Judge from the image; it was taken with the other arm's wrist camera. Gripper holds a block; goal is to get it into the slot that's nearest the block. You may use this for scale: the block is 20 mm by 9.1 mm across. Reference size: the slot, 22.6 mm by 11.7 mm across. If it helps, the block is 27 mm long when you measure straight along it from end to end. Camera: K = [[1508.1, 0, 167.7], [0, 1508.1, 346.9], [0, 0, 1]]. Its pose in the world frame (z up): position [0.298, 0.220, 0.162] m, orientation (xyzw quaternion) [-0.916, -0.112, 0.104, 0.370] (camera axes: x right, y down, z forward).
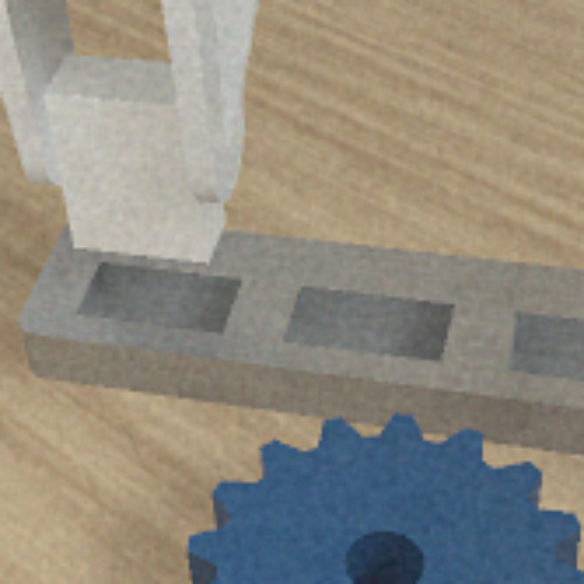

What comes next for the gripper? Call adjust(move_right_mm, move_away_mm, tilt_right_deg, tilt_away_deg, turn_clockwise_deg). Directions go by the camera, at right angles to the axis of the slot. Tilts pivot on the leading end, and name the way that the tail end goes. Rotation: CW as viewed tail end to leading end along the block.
adjust(0.0, 0.0, 0, 0, 0)
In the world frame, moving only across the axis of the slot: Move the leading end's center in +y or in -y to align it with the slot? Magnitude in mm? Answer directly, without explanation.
0.0 mm
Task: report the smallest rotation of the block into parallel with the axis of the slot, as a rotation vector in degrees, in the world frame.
[0, 0, 0]
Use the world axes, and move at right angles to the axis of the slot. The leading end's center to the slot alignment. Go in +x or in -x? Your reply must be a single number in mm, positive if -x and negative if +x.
0.0
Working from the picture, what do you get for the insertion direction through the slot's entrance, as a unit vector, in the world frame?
[0.00, 0.00, -1.00]
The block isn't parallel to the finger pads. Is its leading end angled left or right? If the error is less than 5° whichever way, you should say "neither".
neither
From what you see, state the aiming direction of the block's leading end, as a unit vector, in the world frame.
[0.00, 0.00, -1.00]
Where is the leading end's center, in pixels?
(150, 234)
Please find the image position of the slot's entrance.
(159, 296)
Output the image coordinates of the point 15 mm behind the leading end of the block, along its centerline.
(137, 151)
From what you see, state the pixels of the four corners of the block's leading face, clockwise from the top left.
(94, 207), (225, 221), (208, 263), (74, 247)
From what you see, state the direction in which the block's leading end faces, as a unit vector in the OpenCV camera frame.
[0.11, 0.70, 0.70]
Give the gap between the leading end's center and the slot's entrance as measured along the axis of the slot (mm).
12.3
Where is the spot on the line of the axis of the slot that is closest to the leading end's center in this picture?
(150, 234)
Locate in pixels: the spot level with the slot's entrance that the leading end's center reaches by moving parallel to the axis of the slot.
(159, 296)
